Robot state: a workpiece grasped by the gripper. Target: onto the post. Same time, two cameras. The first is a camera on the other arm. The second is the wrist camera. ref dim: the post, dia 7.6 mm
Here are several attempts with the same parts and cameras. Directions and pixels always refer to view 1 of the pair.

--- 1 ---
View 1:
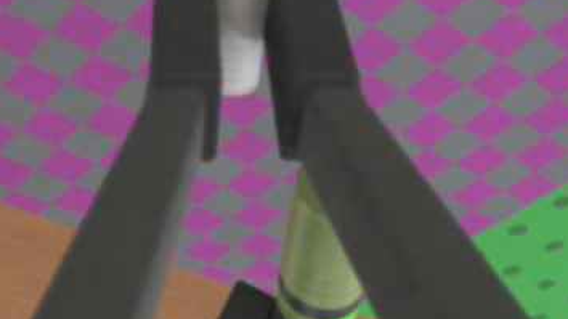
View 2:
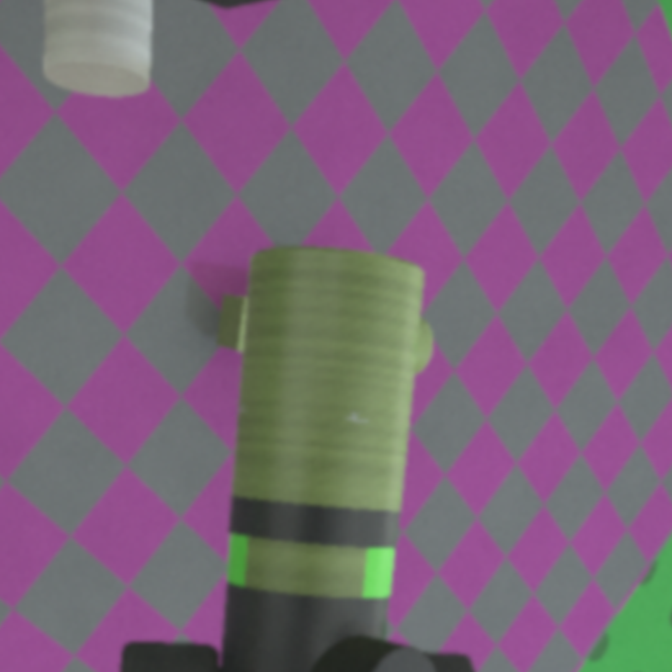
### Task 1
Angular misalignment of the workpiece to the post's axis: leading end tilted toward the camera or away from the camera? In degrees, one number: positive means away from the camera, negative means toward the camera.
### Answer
-1

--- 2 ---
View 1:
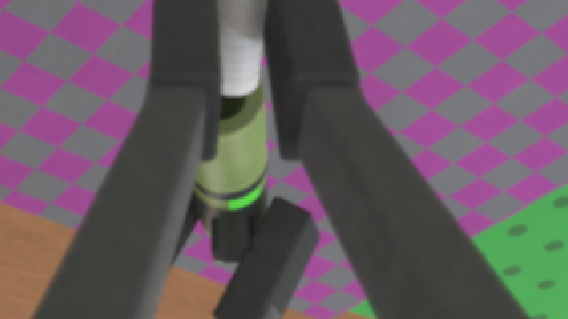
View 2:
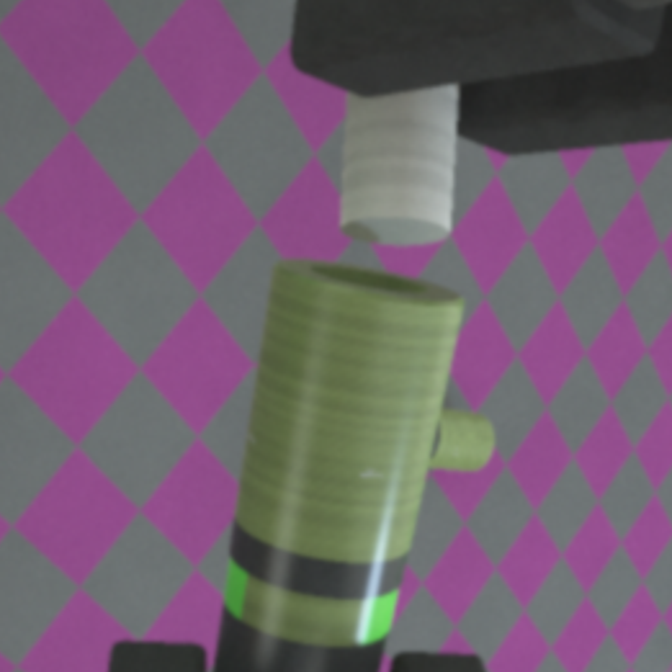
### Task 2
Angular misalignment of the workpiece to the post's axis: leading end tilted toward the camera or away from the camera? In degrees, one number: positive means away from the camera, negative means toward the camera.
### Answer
-20

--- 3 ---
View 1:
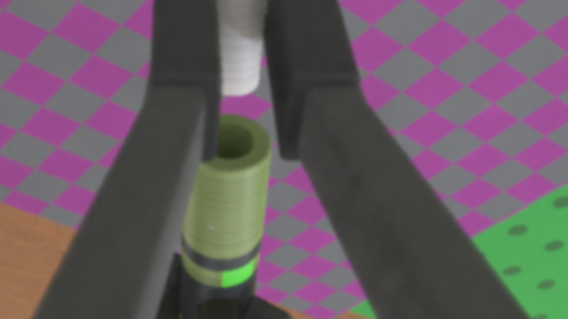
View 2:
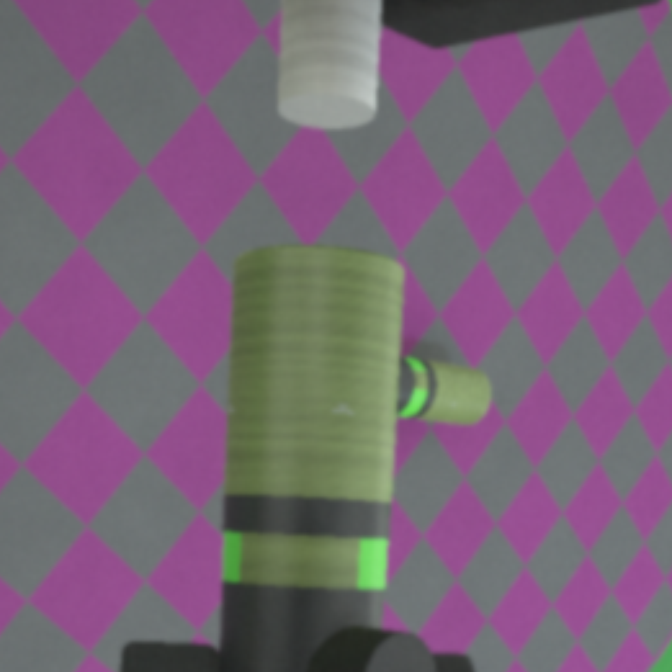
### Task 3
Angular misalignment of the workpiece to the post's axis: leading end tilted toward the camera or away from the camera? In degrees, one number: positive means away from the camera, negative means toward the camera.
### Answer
0

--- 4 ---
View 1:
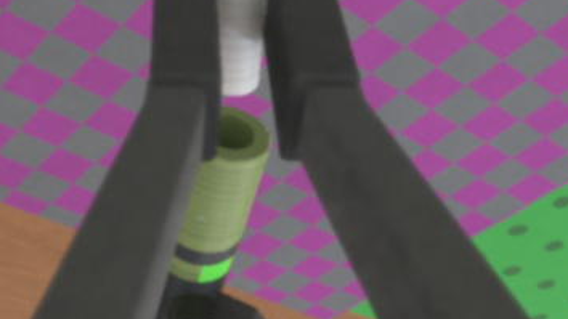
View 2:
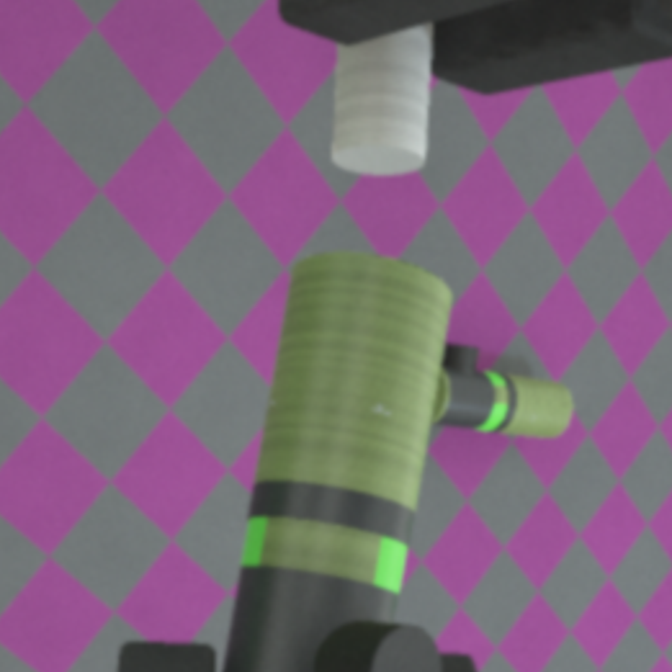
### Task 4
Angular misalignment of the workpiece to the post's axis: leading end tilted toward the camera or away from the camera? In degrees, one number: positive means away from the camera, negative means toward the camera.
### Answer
3
